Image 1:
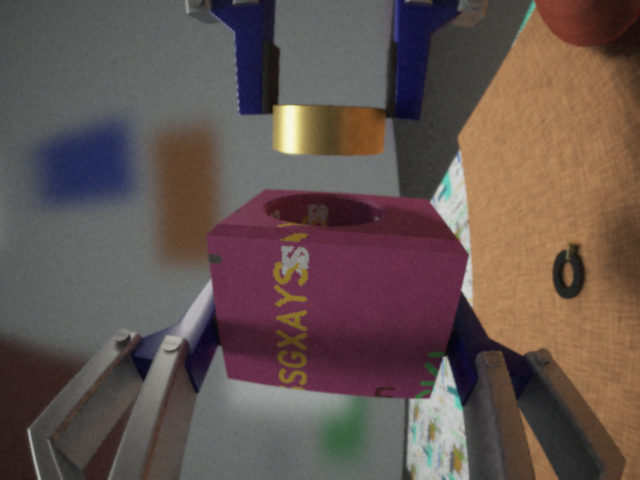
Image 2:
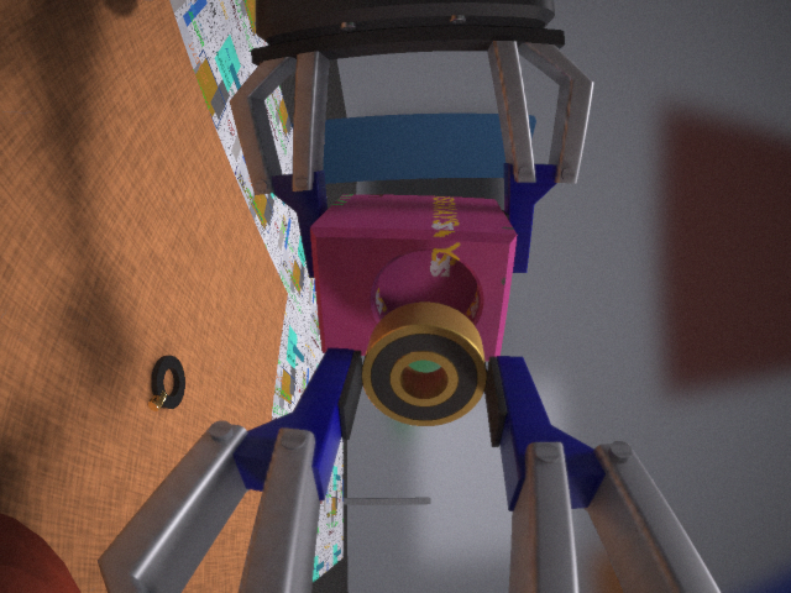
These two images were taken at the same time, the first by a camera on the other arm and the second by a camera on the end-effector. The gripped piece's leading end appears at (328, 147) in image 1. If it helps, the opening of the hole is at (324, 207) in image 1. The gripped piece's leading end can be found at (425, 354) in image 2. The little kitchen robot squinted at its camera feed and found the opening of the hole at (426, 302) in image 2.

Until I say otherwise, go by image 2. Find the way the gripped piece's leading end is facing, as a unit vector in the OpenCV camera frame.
[0.09, -0.43, 0.90]
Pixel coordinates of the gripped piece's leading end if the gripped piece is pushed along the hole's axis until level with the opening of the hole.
(426, 325)
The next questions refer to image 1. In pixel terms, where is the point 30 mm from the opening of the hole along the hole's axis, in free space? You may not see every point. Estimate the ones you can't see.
(327, 97)
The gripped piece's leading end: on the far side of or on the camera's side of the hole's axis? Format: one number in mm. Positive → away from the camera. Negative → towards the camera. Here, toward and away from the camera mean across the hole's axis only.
8
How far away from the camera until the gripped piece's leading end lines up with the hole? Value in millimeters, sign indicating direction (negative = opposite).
-8
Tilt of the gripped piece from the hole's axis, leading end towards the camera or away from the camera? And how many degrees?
2.4 degrees away
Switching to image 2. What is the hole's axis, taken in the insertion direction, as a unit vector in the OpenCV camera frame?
[0.08, -0.47, 0.88]
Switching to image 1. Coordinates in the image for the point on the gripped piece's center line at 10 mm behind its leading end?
(329, 113)
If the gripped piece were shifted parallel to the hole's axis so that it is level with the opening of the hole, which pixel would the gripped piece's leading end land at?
(326, 200)
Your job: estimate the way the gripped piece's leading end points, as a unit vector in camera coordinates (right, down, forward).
[-0.03, 0.91, 0.42]
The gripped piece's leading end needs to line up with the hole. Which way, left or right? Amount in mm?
1 mm left
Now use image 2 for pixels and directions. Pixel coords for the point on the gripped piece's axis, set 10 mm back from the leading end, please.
(424, 375)
